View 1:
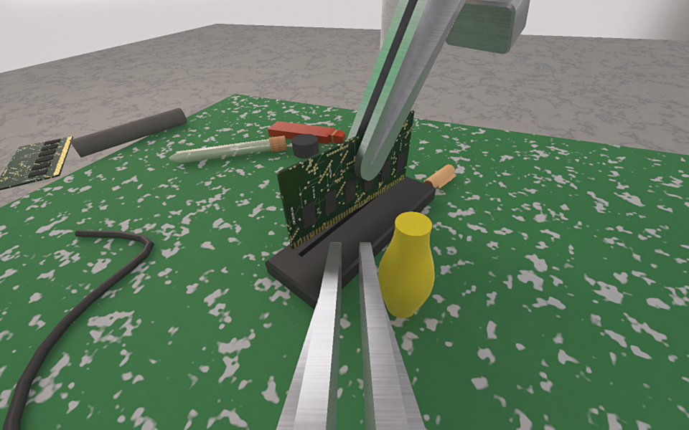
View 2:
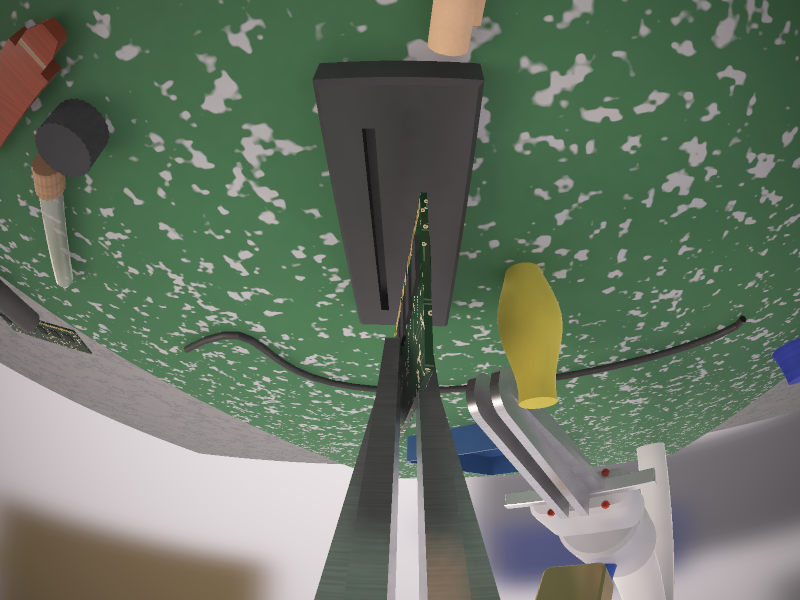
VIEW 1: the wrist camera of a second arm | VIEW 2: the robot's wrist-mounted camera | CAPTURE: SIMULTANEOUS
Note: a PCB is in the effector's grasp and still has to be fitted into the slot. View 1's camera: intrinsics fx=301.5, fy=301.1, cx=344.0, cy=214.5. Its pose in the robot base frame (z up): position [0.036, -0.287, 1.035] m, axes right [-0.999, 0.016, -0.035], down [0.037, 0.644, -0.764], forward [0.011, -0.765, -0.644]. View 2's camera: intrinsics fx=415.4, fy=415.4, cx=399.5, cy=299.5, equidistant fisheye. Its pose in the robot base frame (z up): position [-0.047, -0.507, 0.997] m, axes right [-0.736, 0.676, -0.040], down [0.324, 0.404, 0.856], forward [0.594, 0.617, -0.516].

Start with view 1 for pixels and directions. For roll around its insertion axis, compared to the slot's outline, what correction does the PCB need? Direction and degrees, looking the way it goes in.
Counterclockwise 6.3°
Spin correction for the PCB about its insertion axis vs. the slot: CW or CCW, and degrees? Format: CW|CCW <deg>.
CCW 6.3
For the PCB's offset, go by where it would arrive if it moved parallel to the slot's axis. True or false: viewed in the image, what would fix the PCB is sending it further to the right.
False
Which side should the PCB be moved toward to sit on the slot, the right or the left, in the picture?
left
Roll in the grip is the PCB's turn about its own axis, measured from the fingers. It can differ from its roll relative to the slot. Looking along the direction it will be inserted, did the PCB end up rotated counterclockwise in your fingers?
No
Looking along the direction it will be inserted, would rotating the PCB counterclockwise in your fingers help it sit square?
Yes
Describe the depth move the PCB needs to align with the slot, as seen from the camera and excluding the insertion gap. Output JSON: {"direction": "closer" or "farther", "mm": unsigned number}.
{"direction": "farther", "mm": 12.0}
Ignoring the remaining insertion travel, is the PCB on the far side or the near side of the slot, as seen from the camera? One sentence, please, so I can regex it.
It is on the near side.
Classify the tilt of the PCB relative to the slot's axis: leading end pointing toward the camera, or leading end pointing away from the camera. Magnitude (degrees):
Away, 1.3°
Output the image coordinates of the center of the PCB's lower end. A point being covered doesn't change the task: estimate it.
(355, 209)
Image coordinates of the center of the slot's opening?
(352, 214)
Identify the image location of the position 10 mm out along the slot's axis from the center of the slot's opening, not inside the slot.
(351, 201)
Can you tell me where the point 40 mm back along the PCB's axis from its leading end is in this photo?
(355, 147)
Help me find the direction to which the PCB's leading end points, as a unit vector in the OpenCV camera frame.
[0.01, 0.75, 0.66]
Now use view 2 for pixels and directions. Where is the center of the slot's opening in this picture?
(378, 241)
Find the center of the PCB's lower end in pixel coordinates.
(404, 290)
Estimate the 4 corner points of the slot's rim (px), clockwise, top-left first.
(362, 130), (375, 130), (389, 309), (381, 309)
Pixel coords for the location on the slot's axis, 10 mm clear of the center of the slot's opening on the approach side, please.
(376, 266)
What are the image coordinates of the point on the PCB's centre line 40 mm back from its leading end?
(404, 408)
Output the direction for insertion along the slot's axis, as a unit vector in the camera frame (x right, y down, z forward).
[0.04, -0.86, 0.52]
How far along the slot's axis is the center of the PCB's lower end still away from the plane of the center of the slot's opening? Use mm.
13.7 mm
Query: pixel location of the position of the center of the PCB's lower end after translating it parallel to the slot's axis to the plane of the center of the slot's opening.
(406, 256)
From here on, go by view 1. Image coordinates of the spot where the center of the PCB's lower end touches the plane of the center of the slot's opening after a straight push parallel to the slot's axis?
(355, 226)
